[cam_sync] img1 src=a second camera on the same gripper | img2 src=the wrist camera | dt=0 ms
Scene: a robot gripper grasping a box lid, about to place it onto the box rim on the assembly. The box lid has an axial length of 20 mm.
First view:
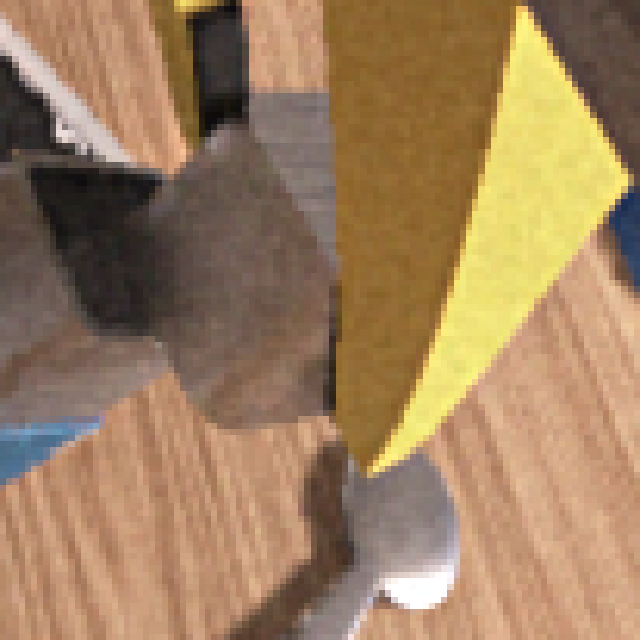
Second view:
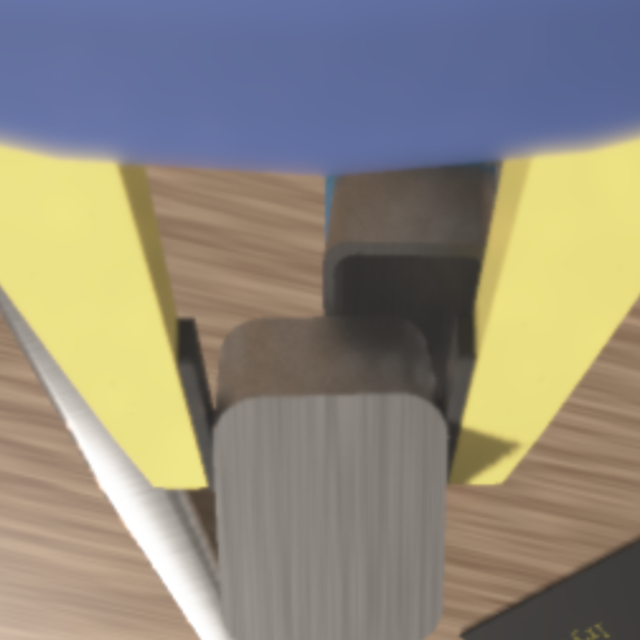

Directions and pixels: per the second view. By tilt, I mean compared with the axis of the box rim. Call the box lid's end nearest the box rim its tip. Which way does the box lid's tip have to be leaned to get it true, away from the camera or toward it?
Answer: Toward
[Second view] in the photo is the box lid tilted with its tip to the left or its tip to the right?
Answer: left
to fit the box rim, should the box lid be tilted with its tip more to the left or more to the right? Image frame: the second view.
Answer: right
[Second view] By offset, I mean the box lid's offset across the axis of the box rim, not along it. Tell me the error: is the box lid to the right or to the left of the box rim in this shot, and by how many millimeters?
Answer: To the left, 8 millimeters
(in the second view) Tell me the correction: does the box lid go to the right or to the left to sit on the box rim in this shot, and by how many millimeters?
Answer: To the right, 8 millimeters
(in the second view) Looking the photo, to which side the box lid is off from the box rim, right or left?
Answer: Left
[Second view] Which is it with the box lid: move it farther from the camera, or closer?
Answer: Move it closer to the camera, 11 mm.
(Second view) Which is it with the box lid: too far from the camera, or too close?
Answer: Too far from the camera, 11 mm.
